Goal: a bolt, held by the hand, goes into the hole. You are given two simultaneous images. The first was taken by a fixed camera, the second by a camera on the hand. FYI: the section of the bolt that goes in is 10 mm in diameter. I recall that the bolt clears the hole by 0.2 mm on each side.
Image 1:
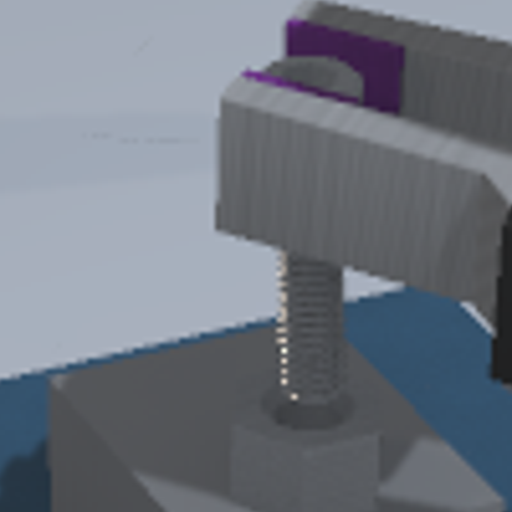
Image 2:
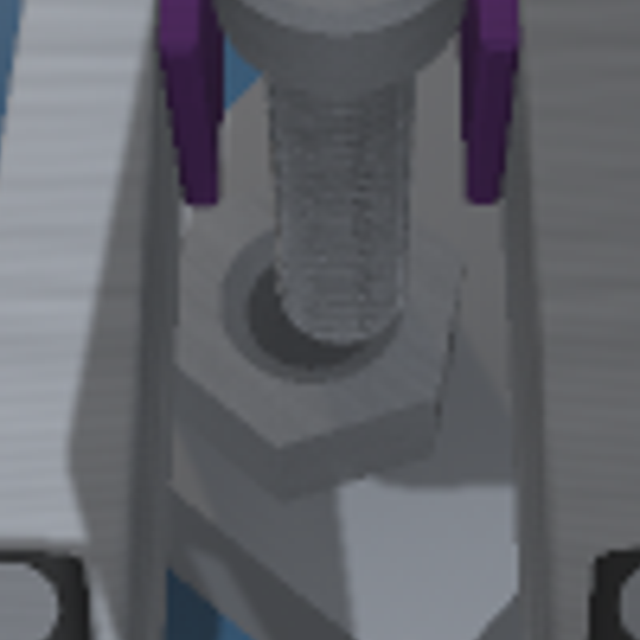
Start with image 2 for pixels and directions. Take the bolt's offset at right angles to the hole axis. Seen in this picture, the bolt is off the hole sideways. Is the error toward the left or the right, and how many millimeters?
Toward the right, 2.4 mm
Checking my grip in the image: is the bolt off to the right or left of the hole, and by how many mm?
Right, 2.4 mm
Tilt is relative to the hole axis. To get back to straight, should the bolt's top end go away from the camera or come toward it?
Toward
